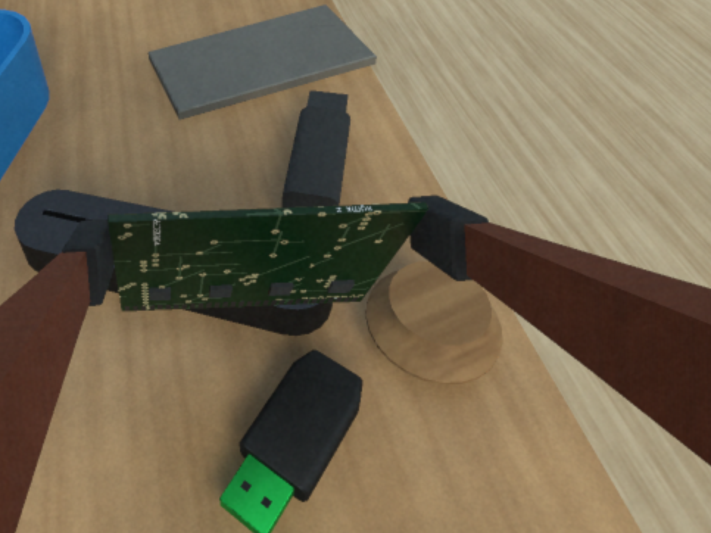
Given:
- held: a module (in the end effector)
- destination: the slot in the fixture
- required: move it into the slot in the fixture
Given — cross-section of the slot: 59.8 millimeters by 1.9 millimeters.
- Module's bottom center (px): (241, 303)
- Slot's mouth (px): (131, 230)
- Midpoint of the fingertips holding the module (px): (259, 234)
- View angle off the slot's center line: 38.8°
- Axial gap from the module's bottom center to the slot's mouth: 7.6 mm
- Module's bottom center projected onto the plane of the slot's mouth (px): (241, 319)
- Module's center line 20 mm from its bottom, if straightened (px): (239, 256)

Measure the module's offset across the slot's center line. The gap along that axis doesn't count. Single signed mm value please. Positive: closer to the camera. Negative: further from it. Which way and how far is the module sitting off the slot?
33.7

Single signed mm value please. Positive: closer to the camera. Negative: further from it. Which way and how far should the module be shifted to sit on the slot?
-33.7

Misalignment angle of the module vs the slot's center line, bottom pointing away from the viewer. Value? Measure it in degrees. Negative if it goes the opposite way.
13.0

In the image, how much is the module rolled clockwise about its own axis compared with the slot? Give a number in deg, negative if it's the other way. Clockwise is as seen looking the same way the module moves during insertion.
-20.8

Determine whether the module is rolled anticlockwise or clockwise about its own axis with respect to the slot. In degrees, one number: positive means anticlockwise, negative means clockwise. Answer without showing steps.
20.8

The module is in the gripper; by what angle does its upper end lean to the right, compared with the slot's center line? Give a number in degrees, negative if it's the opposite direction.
4.6

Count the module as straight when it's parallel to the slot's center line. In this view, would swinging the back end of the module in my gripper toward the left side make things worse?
No

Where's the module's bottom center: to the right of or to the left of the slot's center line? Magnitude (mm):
26.5 mm right

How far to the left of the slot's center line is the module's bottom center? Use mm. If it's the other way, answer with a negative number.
-26.5
